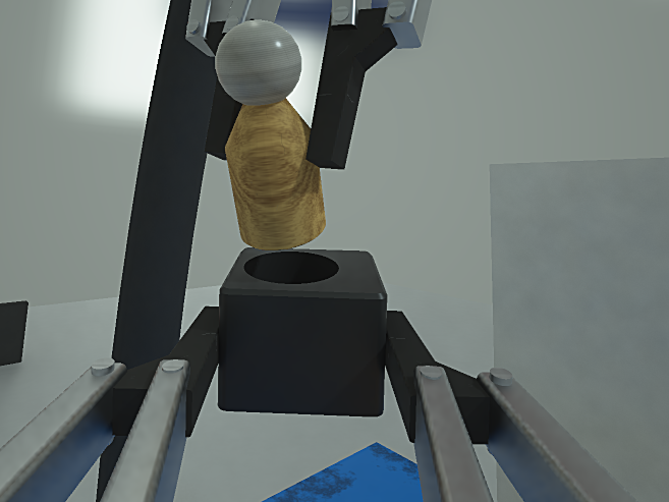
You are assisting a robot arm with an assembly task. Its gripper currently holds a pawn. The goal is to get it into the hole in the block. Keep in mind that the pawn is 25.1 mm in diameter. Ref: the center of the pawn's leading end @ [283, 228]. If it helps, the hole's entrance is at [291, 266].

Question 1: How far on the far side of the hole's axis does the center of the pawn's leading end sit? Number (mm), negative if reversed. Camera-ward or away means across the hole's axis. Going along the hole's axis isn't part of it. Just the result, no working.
-4.9
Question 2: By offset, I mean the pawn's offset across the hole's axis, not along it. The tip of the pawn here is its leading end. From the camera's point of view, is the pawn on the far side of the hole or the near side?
The near side
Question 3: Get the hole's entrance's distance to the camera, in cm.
14.1 cm
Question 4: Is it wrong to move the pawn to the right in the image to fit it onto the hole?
No
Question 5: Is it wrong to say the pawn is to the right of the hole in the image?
Yes
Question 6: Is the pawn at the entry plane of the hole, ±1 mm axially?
no
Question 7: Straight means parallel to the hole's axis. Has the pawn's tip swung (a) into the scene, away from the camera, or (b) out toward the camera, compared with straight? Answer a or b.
a
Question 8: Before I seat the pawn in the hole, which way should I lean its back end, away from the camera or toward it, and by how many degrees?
Away from the camera, by 13 degrees.
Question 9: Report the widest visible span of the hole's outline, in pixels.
95 px
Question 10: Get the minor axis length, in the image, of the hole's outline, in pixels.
33 px
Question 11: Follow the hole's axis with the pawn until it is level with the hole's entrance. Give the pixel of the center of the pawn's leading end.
[282, 271]
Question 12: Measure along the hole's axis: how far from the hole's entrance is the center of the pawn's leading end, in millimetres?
12.9 mm
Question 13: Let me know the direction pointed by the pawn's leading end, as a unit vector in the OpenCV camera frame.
[0.12, 0.95, 0.28]
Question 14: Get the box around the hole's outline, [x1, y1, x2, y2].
[243, 251, 338, 284]
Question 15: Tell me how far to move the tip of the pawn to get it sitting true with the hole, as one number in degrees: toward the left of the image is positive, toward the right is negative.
9°
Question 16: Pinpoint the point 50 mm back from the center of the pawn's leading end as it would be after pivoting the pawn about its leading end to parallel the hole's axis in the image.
[287, 56]
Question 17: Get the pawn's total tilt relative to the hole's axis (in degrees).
16°
